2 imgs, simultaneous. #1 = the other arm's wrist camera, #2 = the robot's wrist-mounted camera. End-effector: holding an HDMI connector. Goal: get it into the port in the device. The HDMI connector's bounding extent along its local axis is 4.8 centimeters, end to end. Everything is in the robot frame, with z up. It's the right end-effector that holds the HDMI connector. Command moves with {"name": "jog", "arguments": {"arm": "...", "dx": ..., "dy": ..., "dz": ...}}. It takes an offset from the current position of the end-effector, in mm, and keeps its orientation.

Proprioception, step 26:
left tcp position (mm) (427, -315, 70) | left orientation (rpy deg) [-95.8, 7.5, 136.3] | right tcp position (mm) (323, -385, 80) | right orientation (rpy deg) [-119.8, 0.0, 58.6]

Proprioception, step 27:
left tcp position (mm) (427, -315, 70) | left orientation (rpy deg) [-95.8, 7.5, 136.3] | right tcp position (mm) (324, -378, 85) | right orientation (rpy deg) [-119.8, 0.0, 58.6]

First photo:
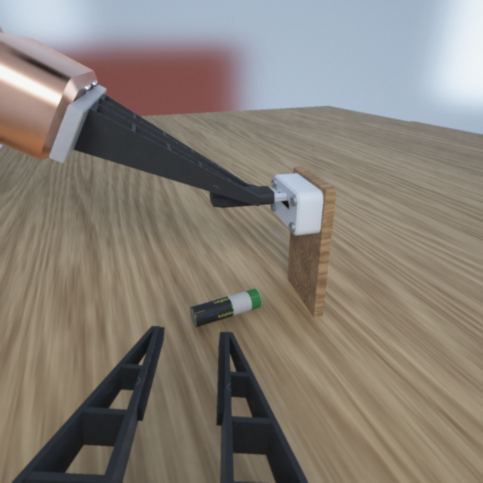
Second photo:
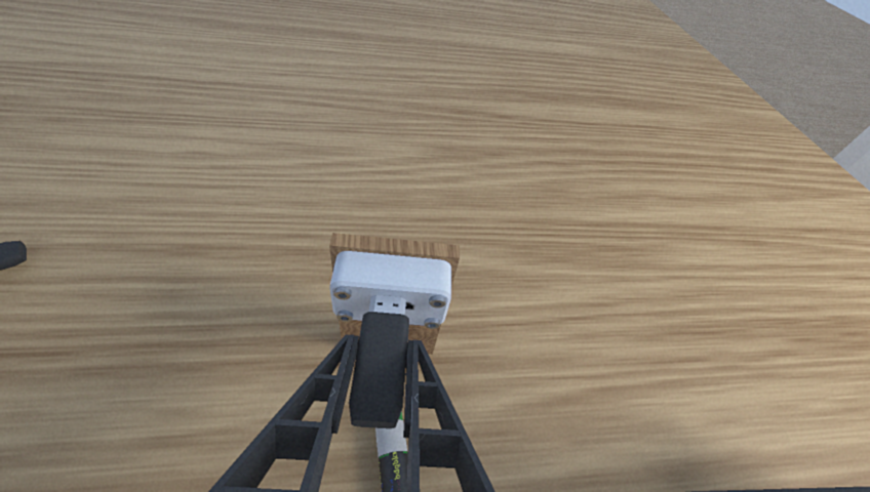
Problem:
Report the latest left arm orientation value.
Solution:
[-95.8, 7.5, 136.3]
